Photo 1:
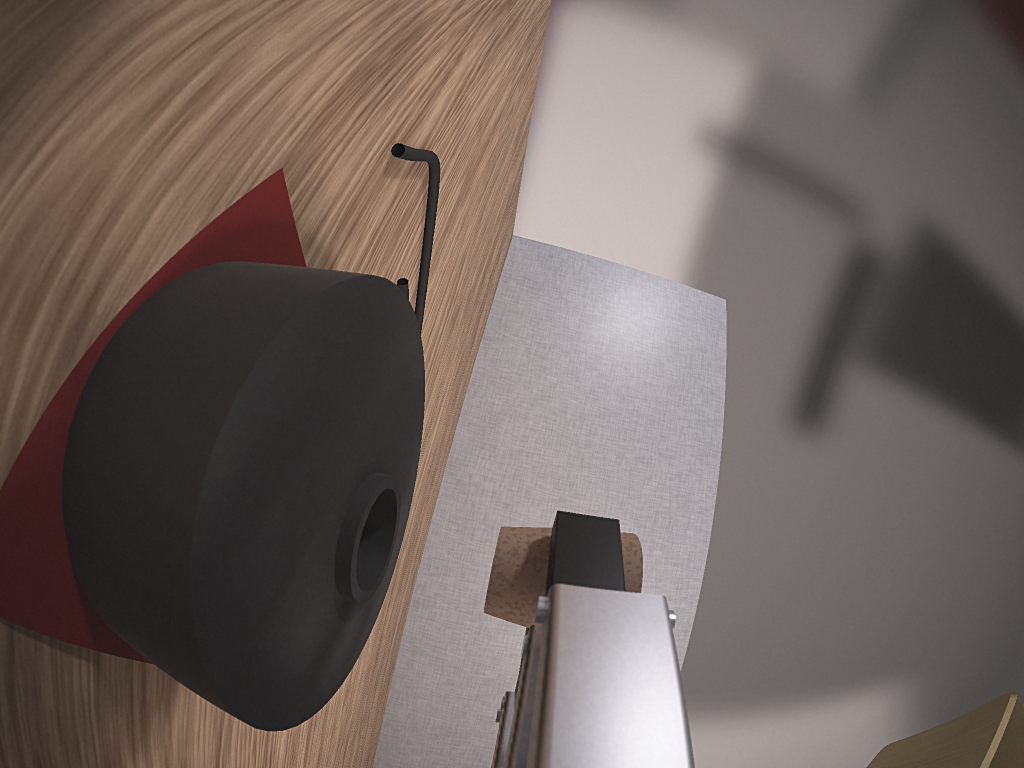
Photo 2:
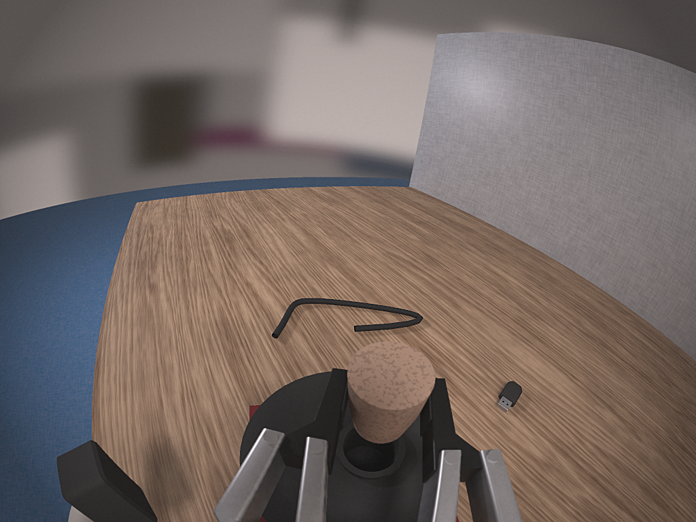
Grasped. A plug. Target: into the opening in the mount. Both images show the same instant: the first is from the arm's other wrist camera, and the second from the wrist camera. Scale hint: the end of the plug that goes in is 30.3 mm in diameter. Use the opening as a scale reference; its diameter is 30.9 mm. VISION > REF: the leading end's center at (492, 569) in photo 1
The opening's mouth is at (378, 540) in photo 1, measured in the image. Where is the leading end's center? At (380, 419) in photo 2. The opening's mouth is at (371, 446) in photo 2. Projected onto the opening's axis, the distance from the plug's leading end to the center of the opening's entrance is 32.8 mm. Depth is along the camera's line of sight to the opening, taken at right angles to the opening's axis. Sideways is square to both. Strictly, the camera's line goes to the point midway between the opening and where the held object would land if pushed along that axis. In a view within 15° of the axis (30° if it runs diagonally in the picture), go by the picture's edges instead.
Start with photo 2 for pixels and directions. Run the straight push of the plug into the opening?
Yes. It's lined up and straight, so slide it straight in.
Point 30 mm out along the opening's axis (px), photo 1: (482, 567)
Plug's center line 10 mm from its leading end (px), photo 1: (529, 576)
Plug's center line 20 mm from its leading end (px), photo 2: (386, 396)
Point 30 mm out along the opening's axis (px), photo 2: (379, 422)
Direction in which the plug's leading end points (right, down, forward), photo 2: [-0.03, 0.87, 0.49]
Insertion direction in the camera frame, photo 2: [-0.05, 0.87, 0.50]
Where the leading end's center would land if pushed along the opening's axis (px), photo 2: (371, 446)
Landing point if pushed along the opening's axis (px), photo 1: (378, 541)
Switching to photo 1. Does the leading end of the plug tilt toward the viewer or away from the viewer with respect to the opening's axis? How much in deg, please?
1 degree away
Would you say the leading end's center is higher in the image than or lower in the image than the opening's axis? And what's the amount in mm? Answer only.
0.1 mm lower
